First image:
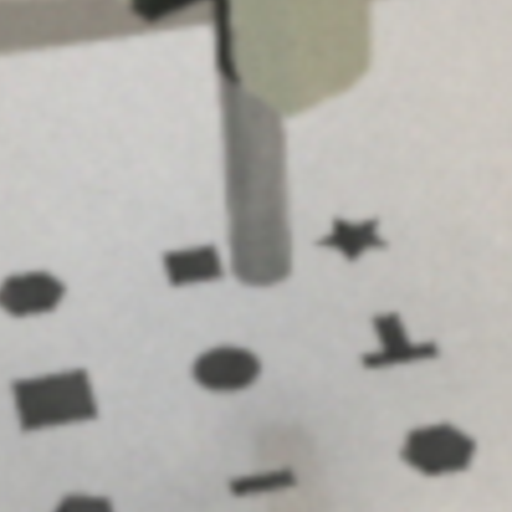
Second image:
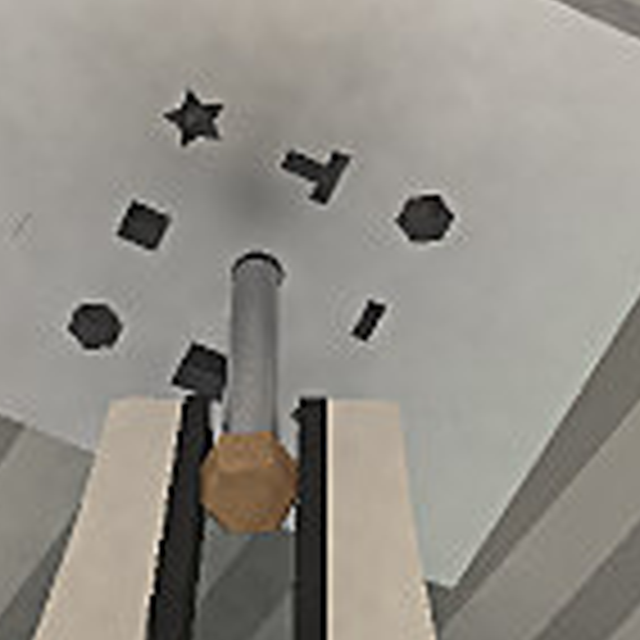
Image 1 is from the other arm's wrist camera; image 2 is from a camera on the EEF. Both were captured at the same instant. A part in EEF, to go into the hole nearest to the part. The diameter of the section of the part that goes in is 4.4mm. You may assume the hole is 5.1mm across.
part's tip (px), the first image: [261, 266]
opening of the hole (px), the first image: [226, 368]
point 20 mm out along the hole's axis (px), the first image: [210, 149]
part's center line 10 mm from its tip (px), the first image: [254, 156]
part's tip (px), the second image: [256, 279]
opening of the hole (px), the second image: [257, 275]
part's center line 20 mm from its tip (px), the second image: [252, 391]
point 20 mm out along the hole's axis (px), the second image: [250, 377]
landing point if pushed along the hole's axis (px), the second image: [258, 243]
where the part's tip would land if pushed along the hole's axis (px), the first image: [266, 349]
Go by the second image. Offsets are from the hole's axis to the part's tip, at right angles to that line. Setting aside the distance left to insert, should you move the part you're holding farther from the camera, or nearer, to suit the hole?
Farther
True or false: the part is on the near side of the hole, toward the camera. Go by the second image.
True
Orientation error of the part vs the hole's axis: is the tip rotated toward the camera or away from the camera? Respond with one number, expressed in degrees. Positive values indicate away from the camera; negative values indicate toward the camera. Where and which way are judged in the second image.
-1
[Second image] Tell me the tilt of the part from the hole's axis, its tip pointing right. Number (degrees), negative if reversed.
-1
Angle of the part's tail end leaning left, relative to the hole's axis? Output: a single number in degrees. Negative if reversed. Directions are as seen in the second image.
-1
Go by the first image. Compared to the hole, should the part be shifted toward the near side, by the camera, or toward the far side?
Toward the near side, 1.9 mm.
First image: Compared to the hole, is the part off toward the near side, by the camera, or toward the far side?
Toward the far side, 1.9 mm.
